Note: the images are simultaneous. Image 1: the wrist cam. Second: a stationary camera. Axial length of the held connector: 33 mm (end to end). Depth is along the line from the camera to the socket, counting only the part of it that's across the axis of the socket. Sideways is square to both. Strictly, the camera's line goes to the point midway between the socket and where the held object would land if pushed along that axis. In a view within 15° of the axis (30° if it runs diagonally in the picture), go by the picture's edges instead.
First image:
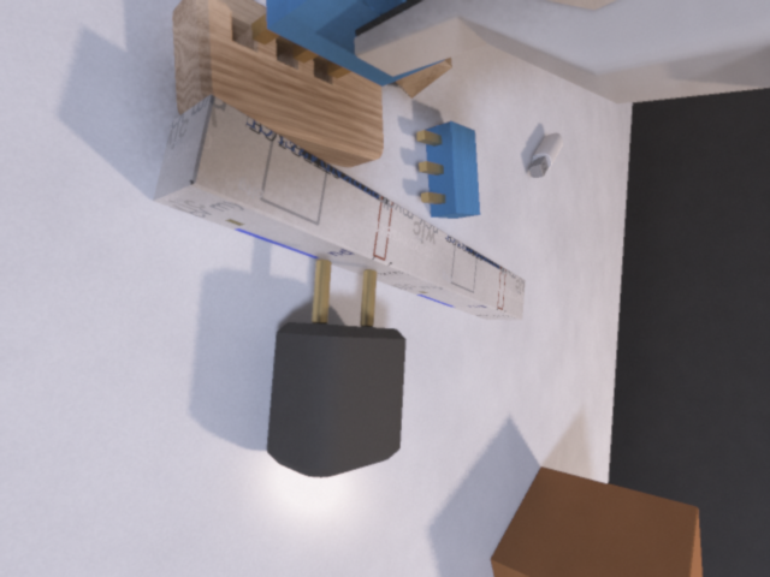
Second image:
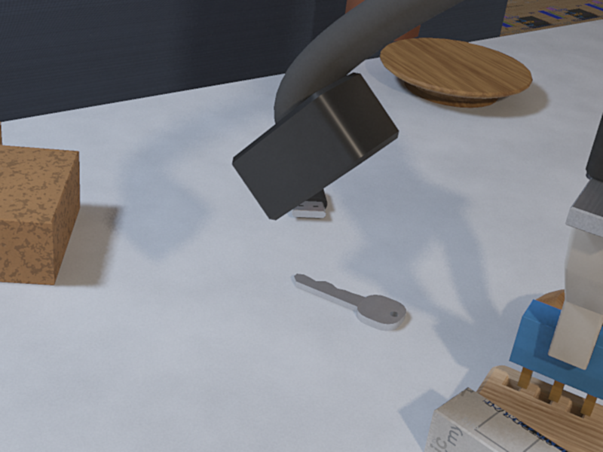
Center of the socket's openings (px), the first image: (286, 51)
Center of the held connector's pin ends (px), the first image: (298, 54)
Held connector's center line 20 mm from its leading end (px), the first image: (353, 21)
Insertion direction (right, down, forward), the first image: [-0.75, 0.02, 0.66]
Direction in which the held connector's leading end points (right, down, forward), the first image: [-0.76, 0.00, 0.65]
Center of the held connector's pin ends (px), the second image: (554, 398)
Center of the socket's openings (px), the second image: (544, 396)
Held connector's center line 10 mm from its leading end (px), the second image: (561, 377)
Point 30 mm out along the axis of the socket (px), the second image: (565, 330)
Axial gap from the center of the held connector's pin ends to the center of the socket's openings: 0.4 mm
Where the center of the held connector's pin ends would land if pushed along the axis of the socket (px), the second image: (554, 399)
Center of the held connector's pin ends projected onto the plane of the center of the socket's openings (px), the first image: (297, 54)

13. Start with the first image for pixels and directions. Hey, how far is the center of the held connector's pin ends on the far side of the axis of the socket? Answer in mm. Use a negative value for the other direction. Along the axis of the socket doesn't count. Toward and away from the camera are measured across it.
3.0

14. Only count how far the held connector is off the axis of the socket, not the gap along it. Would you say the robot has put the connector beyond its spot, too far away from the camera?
Yes
